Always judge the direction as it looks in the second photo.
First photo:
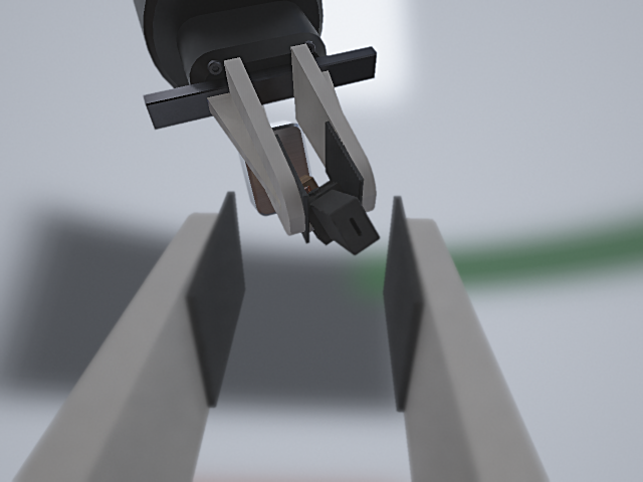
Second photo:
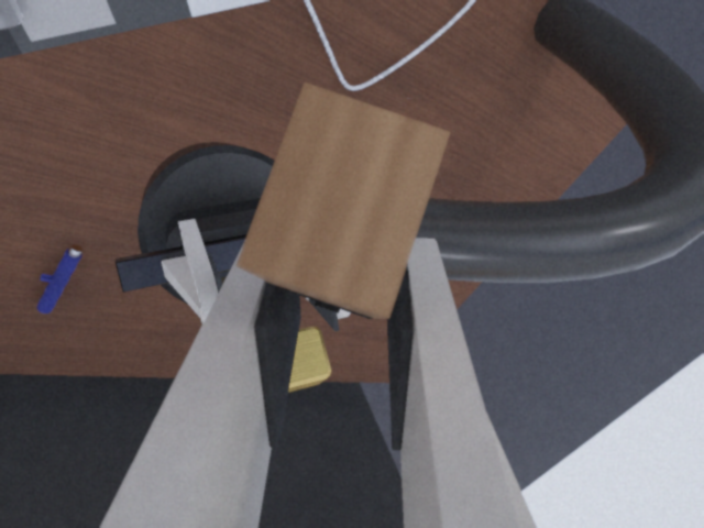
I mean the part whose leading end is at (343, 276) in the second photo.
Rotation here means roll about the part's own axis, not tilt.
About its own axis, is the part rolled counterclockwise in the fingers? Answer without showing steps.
no
